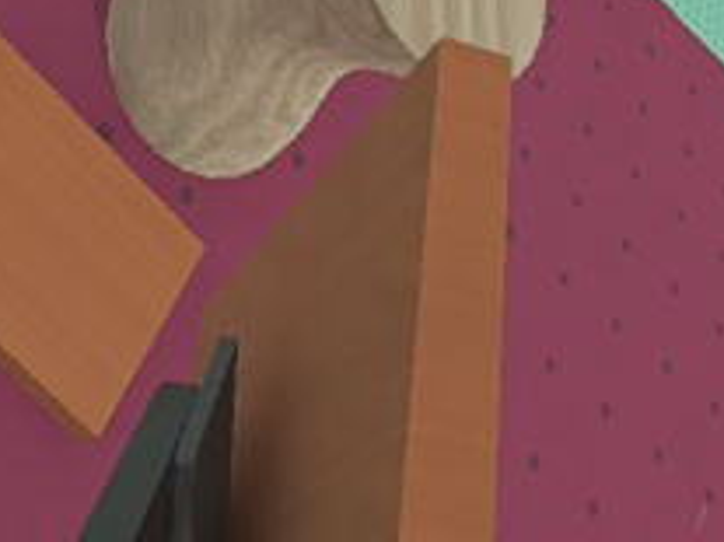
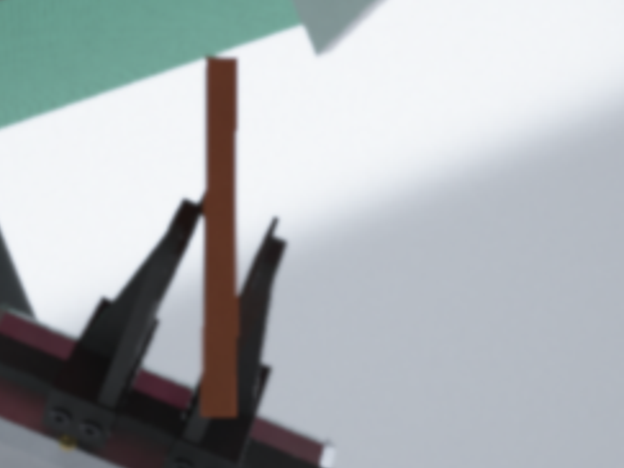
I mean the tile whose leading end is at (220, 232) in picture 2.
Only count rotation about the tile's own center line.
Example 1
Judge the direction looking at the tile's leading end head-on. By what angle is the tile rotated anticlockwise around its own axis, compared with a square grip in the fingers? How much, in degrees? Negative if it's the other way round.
23
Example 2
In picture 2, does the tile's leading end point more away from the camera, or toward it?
Toward
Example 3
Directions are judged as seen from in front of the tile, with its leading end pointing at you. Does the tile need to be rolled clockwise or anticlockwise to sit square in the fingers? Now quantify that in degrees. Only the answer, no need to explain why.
Clockwise, 23°
